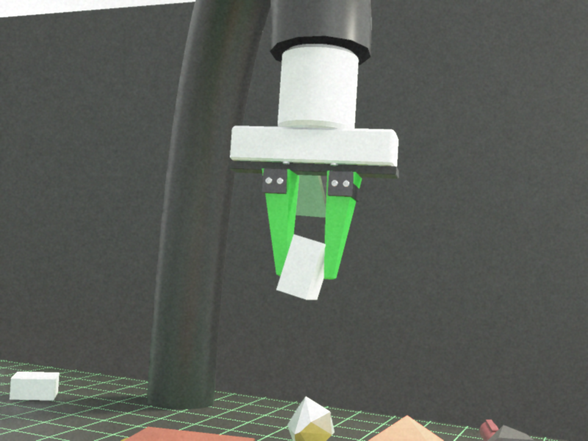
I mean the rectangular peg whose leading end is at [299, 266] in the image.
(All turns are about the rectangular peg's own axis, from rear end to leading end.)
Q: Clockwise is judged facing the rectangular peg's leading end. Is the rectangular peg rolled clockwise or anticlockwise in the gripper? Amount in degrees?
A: Clockwise, 13.7 deg

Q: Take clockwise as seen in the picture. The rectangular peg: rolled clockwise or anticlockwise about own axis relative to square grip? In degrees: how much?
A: Clockwise, 13.7 deg

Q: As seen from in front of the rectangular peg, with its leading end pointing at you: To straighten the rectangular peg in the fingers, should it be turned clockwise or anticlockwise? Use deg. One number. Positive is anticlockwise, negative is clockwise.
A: 13.7

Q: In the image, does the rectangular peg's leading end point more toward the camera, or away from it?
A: Toward
